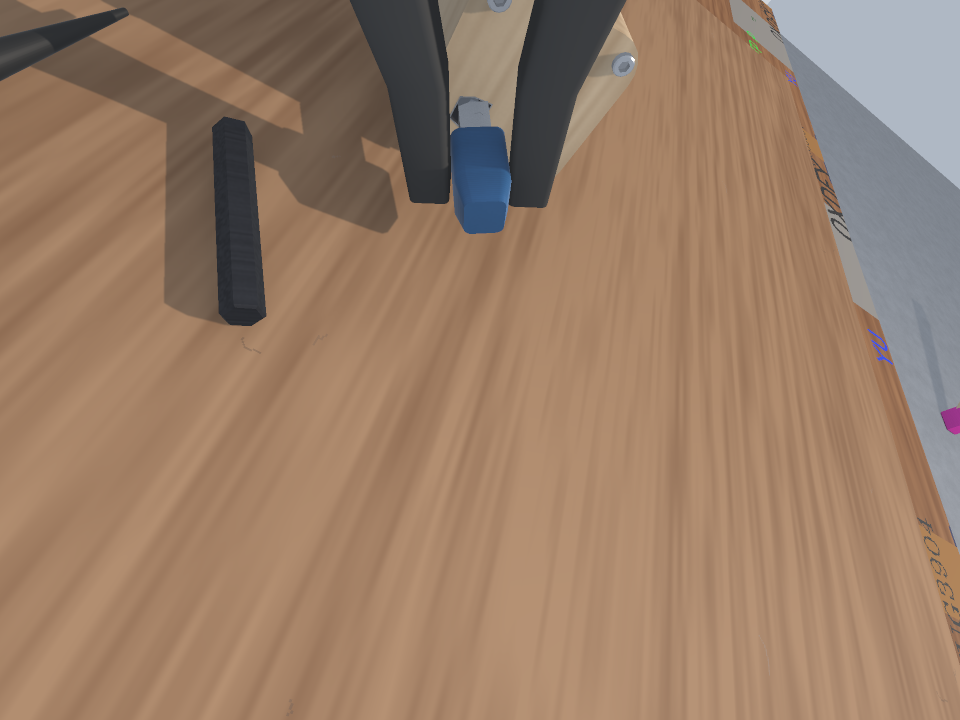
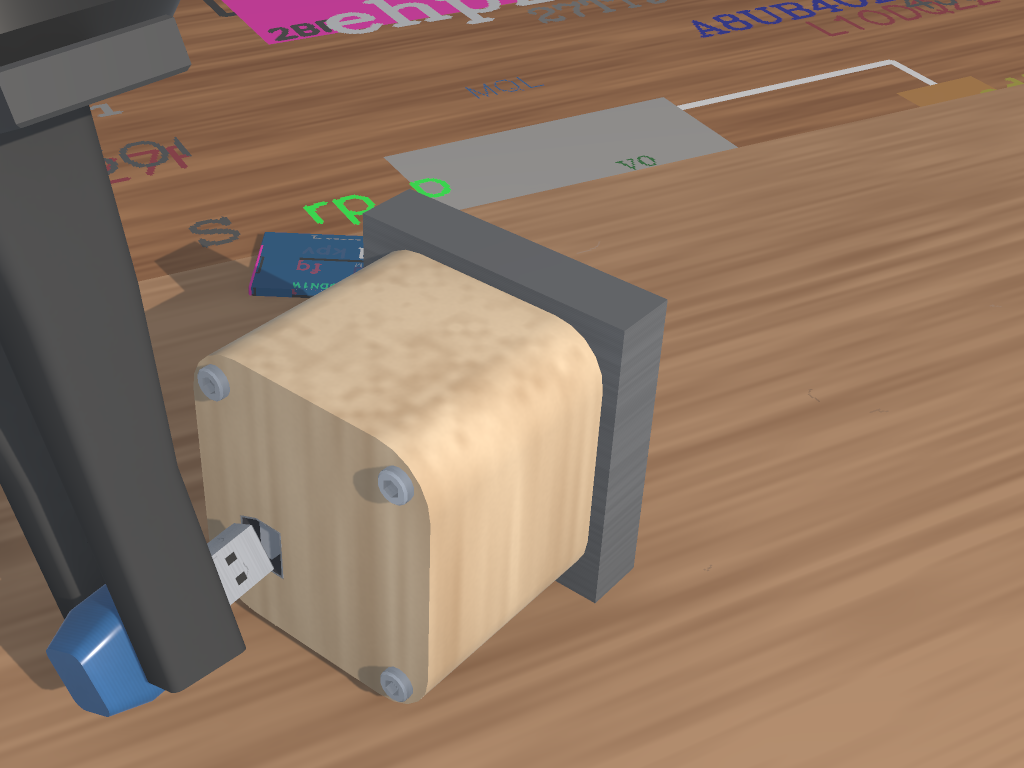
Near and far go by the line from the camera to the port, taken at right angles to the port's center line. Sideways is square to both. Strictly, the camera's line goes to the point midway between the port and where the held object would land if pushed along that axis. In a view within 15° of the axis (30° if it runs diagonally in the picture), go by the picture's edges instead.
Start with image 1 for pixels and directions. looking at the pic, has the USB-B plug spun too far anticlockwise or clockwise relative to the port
anticlockwise

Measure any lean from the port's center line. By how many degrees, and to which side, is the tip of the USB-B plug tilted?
1.7° to the right

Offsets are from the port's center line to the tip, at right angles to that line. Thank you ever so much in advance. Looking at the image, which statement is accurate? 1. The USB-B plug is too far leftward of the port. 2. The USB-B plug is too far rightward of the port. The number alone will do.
2

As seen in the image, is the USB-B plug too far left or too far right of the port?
Too far right

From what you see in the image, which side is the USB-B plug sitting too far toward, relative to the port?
The right

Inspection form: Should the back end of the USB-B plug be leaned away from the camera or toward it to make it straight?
The back end should be leaned 4.3° toward the camera.

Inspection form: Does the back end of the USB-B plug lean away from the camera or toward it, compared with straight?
The back end leans 4.3° away from the camera.

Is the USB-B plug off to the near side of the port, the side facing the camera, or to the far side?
near

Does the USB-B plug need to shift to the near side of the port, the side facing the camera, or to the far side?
far

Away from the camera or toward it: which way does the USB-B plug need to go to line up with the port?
away
